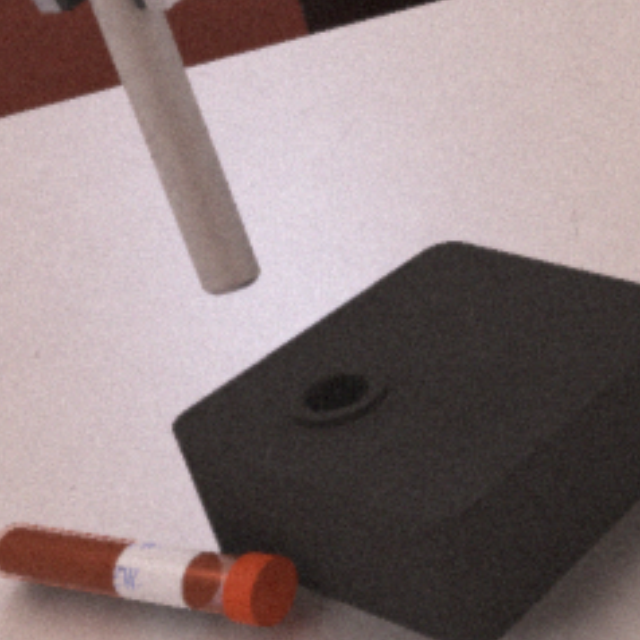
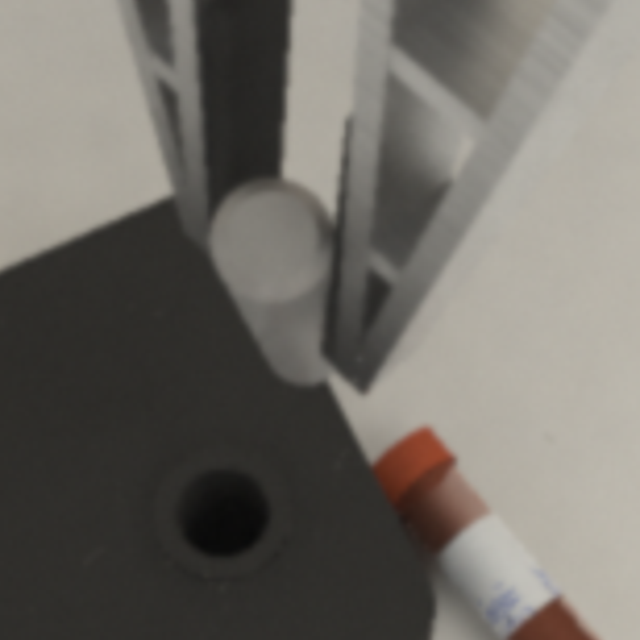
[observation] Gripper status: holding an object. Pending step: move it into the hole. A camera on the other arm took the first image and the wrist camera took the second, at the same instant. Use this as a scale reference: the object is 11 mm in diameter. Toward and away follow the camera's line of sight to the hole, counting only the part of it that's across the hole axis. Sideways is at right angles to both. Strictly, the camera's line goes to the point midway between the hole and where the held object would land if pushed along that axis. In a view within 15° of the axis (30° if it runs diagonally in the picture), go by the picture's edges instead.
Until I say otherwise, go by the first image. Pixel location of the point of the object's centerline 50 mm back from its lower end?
(139, 40)
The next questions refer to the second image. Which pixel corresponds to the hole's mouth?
(222, 511)
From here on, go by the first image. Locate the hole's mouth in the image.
(336, 390)
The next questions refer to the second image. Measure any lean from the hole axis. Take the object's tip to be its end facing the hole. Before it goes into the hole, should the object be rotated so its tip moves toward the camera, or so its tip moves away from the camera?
It should be rotated so its tip moves toward the camera.
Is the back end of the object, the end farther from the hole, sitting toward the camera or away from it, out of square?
Toward the camera
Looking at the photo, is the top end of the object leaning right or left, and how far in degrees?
Left, 3°
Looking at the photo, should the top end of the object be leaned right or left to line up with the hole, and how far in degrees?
Right, 3°
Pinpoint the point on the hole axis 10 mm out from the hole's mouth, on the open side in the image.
(217, 492)
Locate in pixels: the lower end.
(306, 344)
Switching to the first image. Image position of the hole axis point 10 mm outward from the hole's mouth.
(324, 352)
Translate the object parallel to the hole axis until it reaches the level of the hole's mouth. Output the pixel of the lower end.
(289, 442)
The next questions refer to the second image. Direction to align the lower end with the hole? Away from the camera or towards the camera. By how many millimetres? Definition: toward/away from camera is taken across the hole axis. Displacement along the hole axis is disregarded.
towards, 9.5 mm
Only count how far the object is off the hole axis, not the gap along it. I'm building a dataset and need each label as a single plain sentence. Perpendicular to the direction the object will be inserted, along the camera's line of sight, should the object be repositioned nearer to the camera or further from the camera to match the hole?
It should be repositioned nearer to the camera.
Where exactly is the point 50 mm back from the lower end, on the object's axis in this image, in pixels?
(289, 293)
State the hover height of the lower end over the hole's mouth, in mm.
37.9 mm
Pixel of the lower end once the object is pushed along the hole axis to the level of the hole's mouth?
(313, 436)
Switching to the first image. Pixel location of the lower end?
(235, 287)
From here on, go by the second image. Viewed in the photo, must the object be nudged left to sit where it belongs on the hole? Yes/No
Yes
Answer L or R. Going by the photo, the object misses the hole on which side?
R
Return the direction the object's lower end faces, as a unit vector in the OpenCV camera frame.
[0.07, 0.04, 1.00]
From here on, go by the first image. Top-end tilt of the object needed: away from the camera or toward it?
The top end needs tilting 15° toward the camera.
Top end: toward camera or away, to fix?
toward
